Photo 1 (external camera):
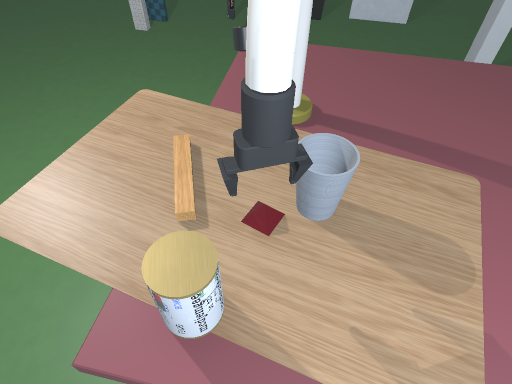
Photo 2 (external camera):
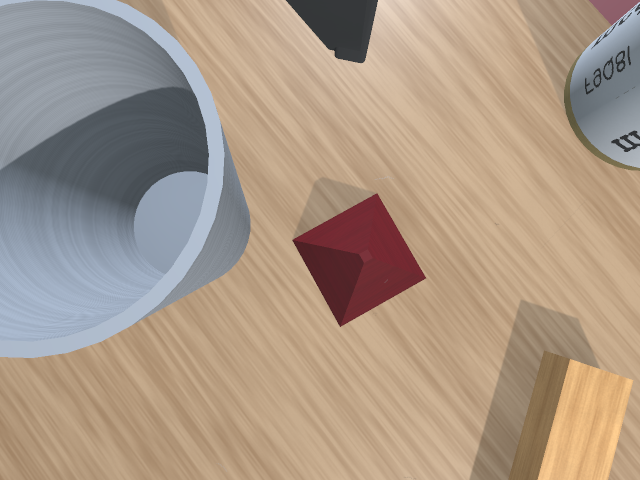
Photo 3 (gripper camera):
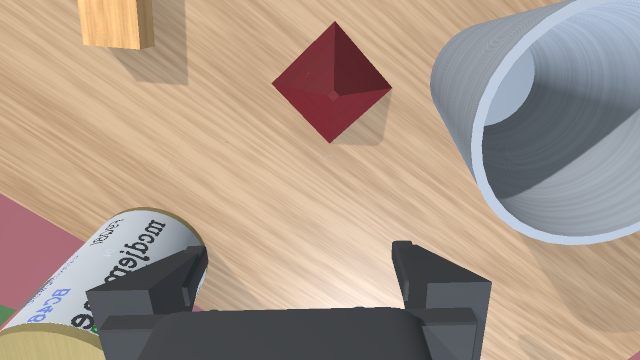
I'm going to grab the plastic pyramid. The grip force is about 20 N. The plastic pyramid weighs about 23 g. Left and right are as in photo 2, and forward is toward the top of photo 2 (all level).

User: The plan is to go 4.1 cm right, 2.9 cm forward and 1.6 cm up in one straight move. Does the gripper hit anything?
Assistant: No.
